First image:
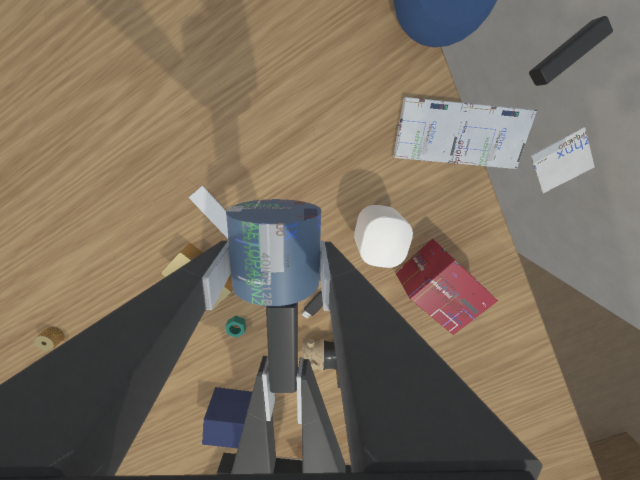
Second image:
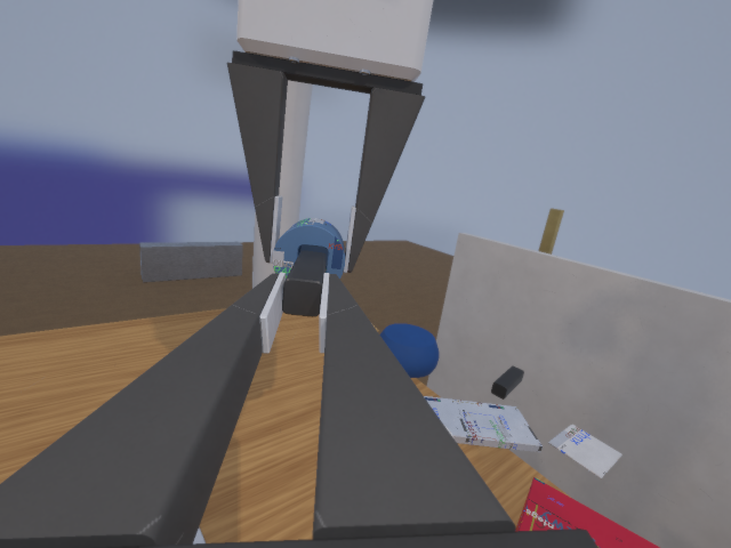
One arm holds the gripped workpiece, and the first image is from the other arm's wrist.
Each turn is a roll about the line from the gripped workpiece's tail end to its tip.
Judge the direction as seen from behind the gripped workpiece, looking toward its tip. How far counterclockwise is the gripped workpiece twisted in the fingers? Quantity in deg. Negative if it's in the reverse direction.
-6

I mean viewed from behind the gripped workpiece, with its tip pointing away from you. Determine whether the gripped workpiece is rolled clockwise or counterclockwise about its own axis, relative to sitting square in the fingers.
Clockwise
